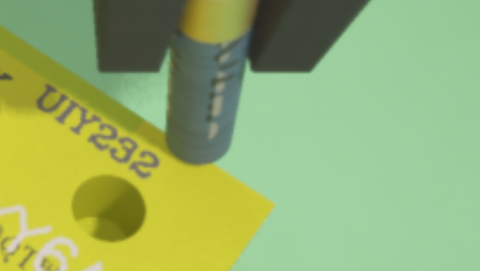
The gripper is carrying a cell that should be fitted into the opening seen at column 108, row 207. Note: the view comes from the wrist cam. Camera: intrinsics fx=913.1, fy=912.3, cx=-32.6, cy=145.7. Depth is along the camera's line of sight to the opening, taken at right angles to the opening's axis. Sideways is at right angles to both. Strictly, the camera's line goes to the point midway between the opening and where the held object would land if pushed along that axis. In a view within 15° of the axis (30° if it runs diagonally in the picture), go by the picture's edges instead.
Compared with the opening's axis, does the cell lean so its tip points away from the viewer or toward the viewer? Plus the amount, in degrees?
away, 5 deg
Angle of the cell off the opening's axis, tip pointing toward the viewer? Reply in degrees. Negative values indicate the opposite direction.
-5
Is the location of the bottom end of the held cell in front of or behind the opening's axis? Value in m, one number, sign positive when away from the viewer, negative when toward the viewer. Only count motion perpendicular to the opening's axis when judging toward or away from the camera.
+0.0174
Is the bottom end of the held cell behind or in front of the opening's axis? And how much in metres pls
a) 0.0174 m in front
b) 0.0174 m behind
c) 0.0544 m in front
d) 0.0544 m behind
b
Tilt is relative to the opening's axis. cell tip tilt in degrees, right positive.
9
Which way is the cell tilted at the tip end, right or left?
Right
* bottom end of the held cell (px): (198, 137)
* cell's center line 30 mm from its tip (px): (211, 28)
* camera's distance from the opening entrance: 14.4 cm
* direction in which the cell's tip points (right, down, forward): [0.16, 0.47, 0.87]
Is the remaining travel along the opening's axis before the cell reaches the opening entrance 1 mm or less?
yes
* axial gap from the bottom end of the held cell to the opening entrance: 0.0010 m
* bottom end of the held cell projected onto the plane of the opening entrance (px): (196, 140)
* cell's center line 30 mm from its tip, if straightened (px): (250, 24)
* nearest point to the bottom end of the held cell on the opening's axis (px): (109, 205)
